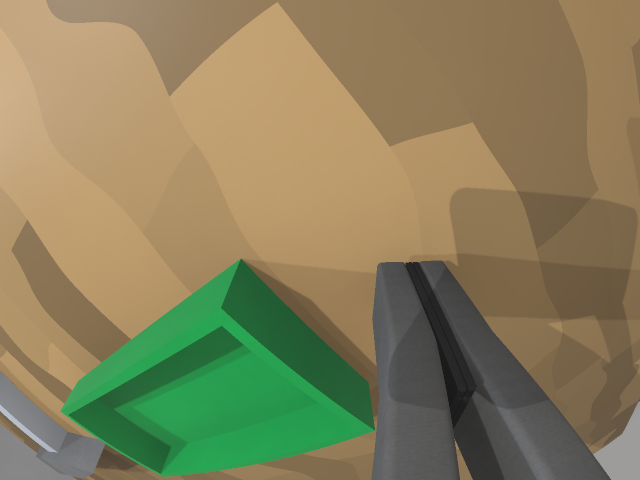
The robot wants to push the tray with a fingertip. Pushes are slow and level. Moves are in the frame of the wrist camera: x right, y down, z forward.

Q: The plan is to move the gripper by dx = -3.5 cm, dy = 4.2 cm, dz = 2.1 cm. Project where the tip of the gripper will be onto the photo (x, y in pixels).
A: (294, 392)

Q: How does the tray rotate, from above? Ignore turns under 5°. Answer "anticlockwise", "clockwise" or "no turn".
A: clockwise

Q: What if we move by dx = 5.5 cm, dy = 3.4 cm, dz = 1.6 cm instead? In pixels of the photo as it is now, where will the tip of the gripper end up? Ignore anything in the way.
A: (517, 362)
